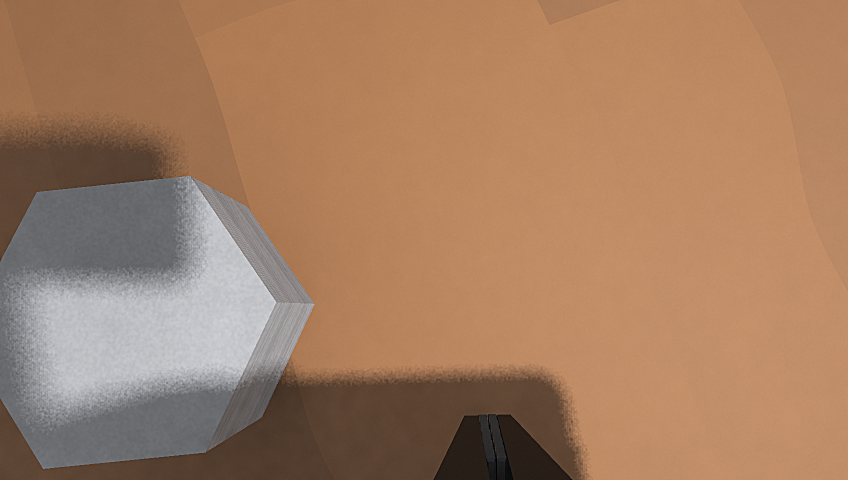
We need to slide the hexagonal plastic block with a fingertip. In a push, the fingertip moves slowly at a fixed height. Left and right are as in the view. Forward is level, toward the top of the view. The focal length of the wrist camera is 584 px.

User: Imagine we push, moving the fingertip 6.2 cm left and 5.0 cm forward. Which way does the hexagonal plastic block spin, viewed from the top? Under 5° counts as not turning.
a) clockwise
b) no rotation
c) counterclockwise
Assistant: c

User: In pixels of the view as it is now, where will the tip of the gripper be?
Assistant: (212, 218)

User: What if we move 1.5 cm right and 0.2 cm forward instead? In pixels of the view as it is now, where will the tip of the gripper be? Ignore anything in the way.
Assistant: (556, 440)

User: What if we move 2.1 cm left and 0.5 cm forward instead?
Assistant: (388, 425)

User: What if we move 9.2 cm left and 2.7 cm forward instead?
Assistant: (75, 323)
